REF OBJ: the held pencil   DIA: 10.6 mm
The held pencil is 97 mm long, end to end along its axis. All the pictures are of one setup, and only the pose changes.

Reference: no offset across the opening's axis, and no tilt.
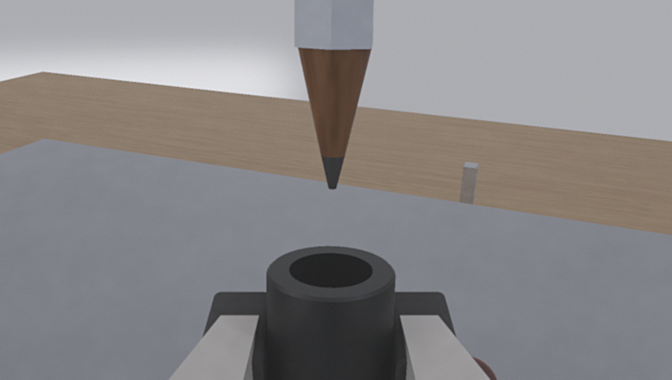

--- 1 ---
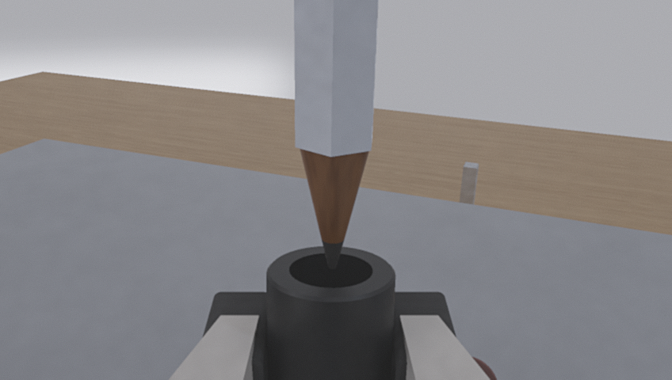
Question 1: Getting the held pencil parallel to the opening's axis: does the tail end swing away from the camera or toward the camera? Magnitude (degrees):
7° away
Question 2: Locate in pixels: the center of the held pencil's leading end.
x=332, y=267
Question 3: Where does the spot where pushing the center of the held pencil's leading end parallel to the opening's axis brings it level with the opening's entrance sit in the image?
x=332, y=268
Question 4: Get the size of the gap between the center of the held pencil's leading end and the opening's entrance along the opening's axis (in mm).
0

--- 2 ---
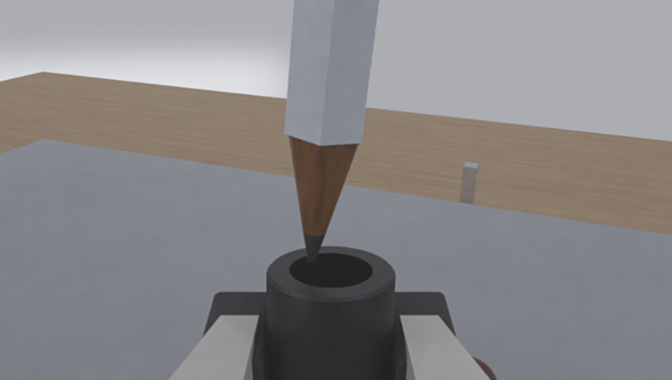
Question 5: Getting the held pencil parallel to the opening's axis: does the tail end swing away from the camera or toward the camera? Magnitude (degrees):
6° away
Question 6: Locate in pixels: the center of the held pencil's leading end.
x=311, y=260
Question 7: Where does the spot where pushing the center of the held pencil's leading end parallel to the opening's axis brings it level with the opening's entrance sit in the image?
x=311, y=271
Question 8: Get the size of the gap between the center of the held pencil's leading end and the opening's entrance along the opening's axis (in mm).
2

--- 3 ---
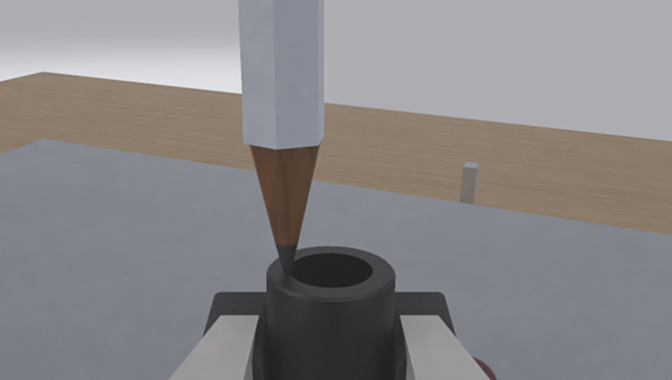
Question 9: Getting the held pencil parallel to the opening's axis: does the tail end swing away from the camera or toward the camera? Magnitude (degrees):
0°
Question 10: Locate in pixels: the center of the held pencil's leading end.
x=287, y=272
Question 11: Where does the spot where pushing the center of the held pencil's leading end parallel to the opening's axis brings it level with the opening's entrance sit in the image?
x=287, y=273
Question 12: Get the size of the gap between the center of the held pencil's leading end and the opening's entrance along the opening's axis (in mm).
0

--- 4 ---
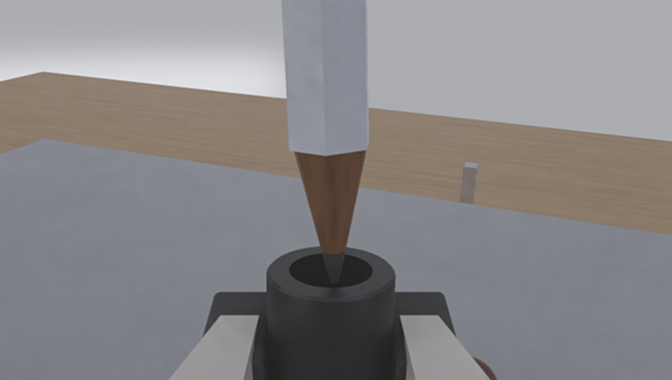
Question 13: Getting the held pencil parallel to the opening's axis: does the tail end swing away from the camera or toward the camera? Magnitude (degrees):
0°
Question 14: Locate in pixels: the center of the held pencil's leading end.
x=334, y=281
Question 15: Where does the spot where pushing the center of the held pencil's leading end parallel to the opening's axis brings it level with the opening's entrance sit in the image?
x=334, y=282
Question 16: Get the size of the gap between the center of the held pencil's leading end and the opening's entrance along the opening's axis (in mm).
0

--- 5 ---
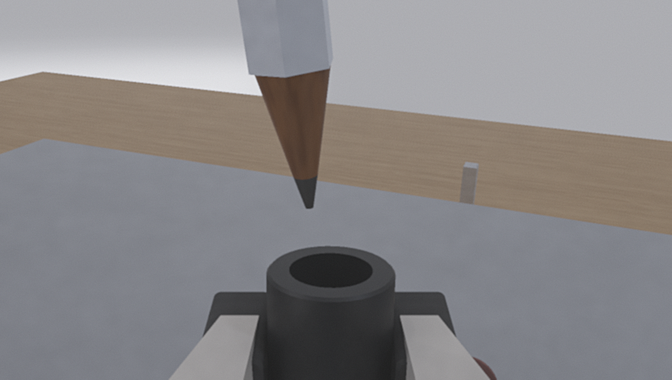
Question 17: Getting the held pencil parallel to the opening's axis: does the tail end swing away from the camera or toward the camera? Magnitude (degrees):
6° away
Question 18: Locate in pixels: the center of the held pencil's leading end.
x=309, y=207
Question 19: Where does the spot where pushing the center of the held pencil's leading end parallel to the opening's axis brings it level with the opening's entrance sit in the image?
x=309, y=277
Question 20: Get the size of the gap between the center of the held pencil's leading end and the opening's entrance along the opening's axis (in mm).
10

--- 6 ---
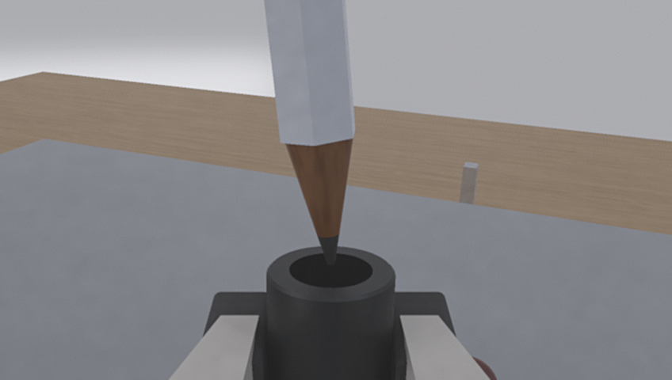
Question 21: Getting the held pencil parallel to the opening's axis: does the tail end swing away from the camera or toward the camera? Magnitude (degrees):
1° away
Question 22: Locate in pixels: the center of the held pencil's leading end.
x=331, y=263
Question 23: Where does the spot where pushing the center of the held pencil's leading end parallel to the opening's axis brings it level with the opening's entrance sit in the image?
x=331, y=264
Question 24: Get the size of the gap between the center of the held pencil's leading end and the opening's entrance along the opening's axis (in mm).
0

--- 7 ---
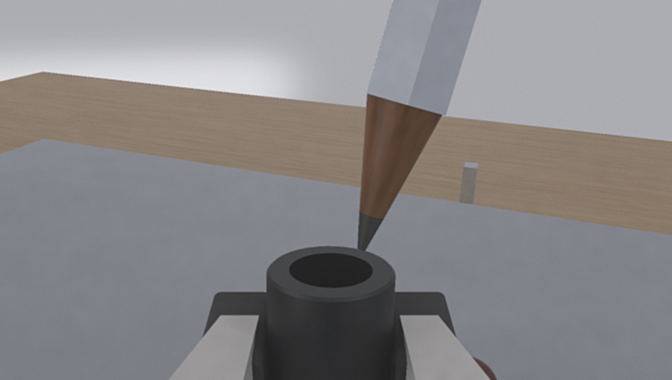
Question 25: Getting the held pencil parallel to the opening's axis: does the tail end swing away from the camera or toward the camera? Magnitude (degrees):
7° toward
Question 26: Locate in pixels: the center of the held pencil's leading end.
x=361, y=249
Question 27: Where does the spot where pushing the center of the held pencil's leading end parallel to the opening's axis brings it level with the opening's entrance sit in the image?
x=359, y=296
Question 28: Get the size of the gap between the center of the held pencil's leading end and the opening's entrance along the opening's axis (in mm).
6
